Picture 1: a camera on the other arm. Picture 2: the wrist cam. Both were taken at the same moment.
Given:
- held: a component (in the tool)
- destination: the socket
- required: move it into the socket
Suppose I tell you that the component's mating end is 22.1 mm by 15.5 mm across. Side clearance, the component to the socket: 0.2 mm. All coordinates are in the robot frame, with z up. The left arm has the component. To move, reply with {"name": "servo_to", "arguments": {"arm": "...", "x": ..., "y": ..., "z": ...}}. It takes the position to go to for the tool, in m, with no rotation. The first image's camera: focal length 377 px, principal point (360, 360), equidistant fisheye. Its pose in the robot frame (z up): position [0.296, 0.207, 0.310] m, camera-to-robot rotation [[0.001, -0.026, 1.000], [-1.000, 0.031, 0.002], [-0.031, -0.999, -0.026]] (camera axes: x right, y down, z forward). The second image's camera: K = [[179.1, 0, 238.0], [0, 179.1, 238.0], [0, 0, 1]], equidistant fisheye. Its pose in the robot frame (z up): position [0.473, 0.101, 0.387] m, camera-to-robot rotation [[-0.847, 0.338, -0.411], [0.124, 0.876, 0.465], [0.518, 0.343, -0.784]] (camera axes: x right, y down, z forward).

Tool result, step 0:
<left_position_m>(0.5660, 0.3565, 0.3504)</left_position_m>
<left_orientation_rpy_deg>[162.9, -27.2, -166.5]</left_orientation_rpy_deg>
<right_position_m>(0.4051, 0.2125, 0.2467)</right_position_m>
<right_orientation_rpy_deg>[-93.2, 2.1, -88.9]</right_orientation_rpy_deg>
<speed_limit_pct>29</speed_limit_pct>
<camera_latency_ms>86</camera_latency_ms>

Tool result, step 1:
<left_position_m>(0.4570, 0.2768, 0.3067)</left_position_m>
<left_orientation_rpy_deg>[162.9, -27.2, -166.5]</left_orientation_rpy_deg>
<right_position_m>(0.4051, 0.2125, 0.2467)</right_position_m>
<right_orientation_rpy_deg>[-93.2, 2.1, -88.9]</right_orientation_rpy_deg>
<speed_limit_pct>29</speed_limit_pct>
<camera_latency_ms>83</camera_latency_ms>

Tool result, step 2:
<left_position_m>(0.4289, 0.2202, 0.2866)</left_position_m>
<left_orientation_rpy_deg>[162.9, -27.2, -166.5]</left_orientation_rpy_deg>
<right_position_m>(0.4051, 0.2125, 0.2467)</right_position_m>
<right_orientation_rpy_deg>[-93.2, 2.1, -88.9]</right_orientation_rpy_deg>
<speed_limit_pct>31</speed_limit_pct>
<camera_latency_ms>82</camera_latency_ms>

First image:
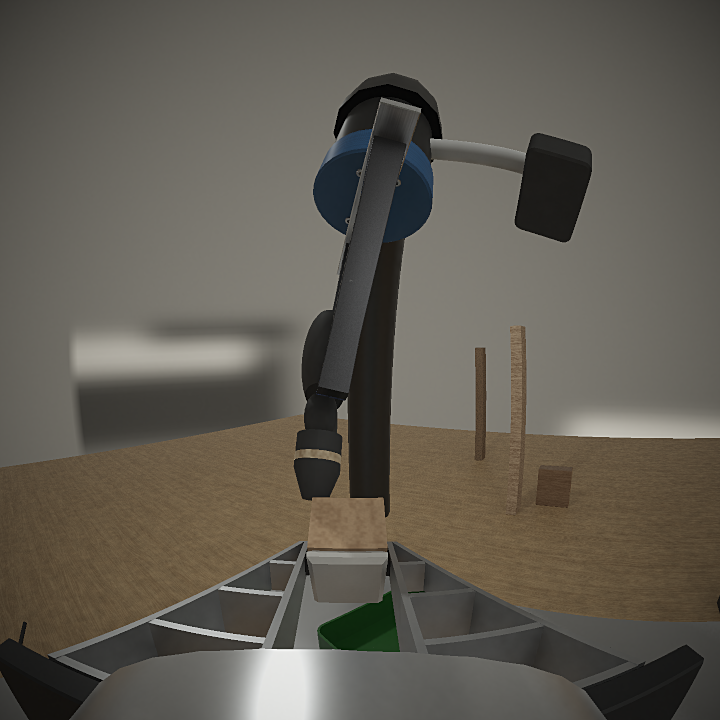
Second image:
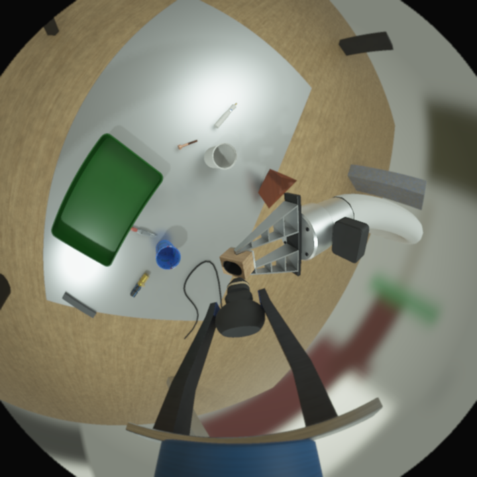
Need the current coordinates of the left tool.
(0.4289, 0.2202, 0.2866)
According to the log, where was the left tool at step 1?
(0.4570, 0.2768, 0.3067)
